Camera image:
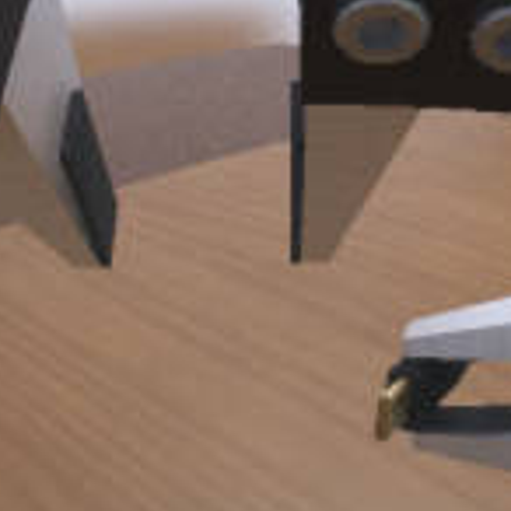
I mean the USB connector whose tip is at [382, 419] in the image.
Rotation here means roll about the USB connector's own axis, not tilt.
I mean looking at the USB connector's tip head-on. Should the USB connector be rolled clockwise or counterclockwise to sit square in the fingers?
counterclockwise
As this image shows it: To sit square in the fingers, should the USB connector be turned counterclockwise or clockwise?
counterclockwise
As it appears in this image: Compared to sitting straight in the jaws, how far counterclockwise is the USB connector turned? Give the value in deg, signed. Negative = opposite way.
-13
